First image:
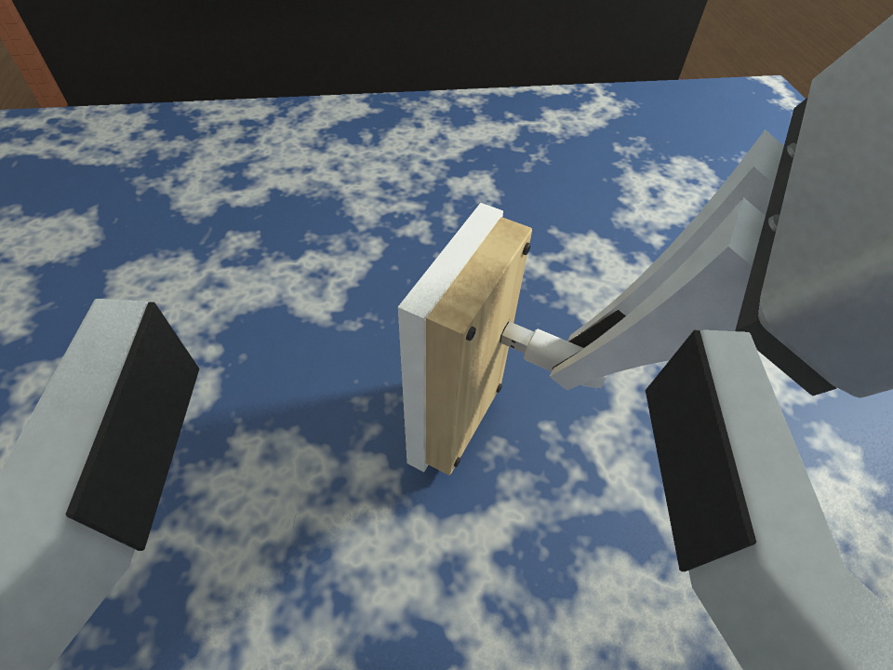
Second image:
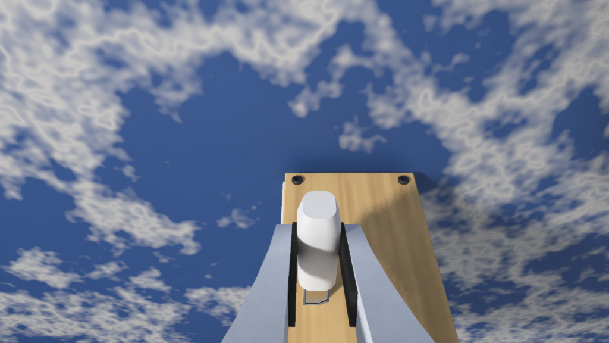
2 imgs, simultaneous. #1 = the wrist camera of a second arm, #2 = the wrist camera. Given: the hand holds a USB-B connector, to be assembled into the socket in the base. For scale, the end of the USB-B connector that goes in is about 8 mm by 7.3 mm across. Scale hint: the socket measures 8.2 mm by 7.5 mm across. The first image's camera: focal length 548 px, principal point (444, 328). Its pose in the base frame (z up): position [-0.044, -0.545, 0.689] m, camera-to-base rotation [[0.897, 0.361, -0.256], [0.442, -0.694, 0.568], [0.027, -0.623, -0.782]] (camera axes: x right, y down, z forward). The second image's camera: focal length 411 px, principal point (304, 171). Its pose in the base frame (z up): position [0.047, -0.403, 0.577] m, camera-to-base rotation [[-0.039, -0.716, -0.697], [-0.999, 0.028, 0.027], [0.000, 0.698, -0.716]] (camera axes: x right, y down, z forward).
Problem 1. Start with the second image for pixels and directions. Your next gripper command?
It's lined up and straight, so slide it straight in.
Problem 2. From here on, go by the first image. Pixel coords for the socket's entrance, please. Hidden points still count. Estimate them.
(503, 332)
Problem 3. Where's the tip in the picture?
(504, 332)
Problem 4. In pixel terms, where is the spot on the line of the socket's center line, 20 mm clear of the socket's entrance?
(547, 351)
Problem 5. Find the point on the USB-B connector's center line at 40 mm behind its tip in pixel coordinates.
(593, 371)
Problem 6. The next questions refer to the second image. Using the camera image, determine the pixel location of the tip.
(316, 292)
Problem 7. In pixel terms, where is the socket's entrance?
(316, 292)
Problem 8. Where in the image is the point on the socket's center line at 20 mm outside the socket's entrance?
(317, 259)
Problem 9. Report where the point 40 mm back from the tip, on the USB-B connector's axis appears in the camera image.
(318, 217)
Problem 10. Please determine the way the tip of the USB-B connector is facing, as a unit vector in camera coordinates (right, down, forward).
[0.00, 0.72, 0.70]
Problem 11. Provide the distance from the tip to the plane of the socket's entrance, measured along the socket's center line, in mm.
0.2 mm
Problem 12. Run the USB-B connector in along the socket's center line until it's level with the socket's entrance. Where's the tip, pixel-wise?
(316, 292)
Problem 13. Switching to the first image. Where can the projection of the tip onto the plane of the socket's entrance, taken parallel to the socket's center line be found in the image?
(503, 332)
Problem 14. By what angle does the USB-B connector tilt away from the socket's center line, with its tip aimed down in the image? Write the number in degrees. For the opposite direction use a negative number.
0
